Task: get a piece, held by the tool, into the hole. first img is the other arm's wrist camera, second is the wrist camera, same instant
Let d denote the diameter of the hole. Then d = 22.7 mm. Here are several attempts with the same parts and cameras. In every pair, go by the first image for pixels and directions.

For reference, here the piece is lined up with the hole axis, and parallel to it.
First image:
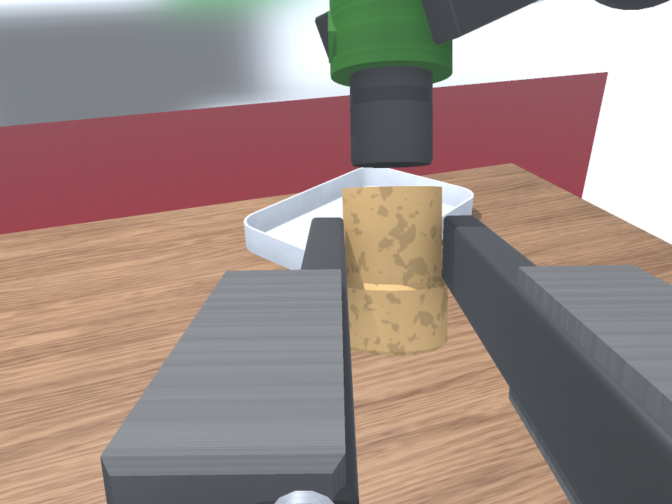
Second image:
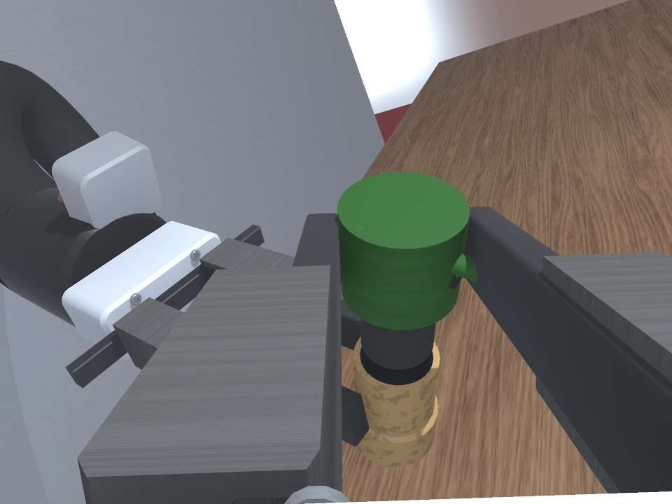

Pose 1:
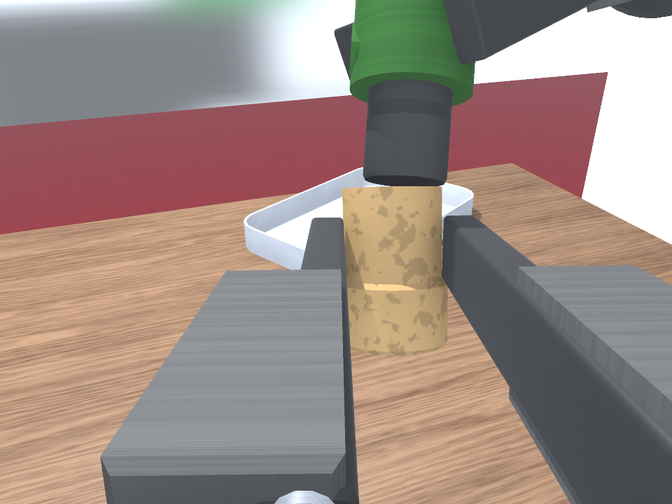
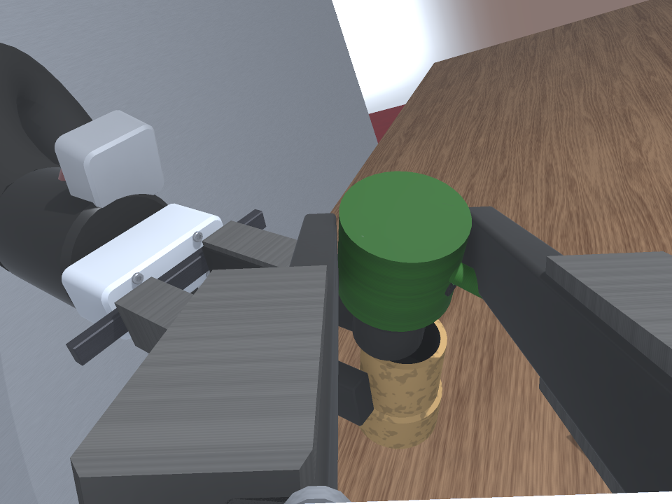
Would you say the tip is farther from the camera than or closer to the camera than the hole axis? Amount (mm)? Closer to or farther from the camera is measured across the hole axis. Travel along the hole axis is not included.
closer, 3.9 mm
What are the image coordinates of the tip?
[404, 181]
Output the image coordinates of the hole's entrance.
[391, 188]
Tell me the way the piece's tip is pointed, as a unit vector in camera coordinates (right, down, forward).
[-0.07, 1.00, -0.01]

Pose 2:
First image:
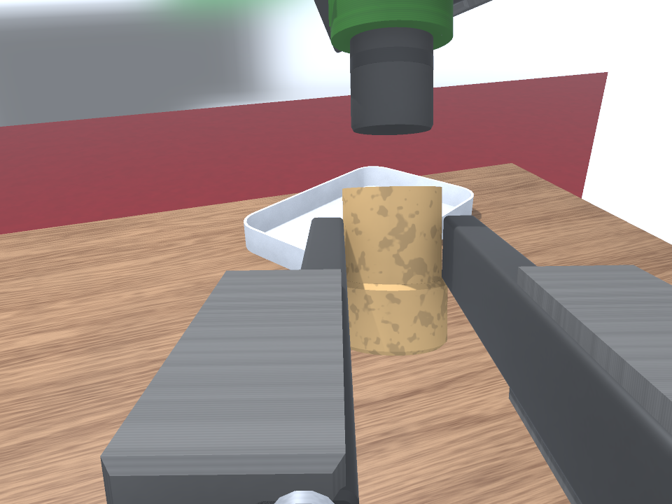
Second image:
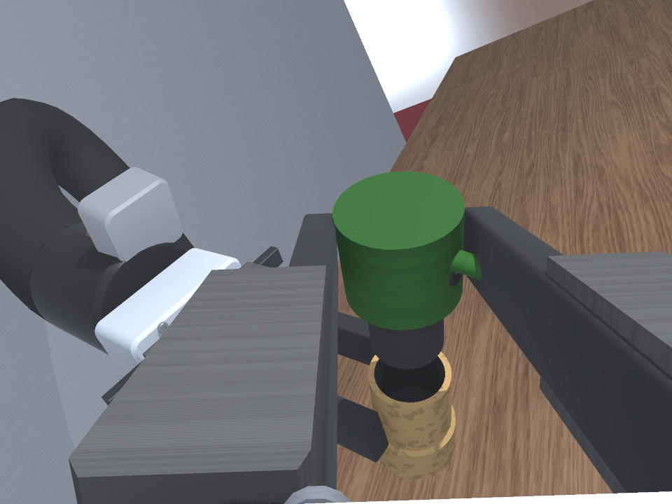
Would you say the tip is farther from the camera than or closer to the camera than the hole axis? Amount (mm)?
farther, 0.2 mm
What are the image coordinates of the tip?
[391, 130]
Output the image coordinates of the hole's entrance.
[391, 188]
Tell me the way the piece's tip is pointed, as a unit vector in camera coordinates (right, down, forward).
[0.01, 1.00, 0.08]

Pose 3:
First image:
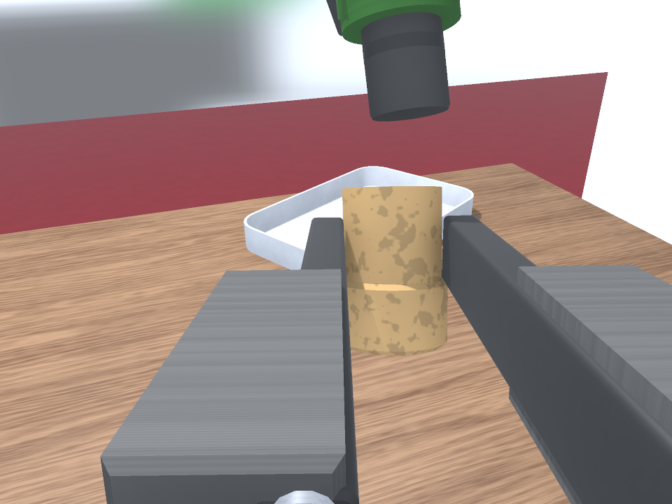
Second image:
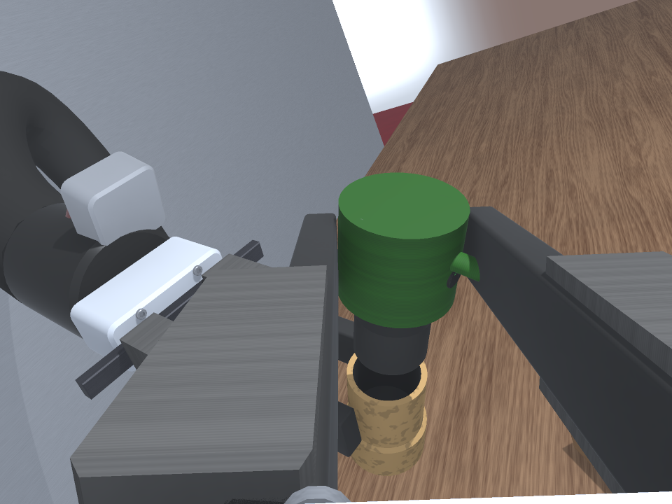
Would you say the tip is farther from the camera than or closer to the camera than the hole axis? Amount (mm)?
farther, 4.7 mm
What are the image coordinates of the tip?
[410, 114]
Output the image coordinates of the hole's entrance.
[391, 188]
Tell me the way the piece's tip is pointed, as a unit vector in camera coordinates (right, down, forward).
[0.12, 0.99, 0.09]
